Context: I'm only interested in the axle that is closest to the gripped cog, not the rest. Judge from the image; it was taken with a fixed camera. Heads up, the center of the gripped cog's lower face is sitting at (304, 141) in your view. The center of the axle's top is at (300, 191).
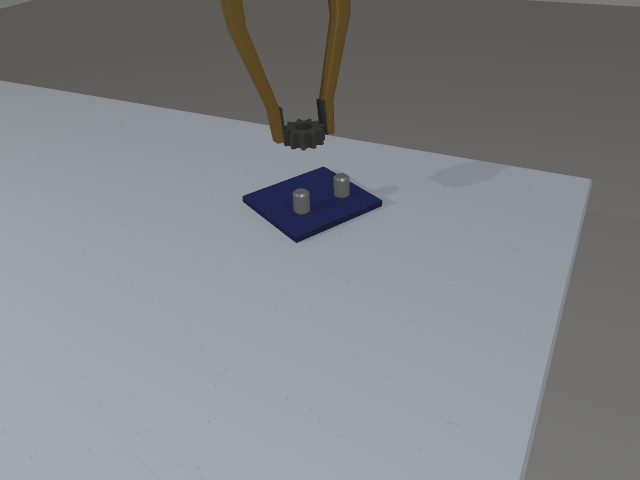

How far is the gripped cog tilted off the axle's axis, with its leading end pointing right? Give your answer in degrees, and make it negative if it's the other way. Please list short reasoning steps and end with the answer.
Leading end at (304, 141)
10 mm back along its center line: (303, 128)
If it were straight, that would be at (303, 128)
The difference has a component of 0.0 px left
At about 1.39 px/mm, that's 0.0 / 1.39 = 0.0 mm
Its top leans asin(0.0 / 10) = 0° that way
Answer: 0
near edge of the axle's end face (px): (300, 194)
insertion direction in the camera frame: [0.04, 0.83, 0.56]
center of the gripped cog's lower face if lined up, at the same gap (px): (297, 142)
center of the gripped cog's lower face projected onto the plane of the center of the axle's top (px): (306, 190)
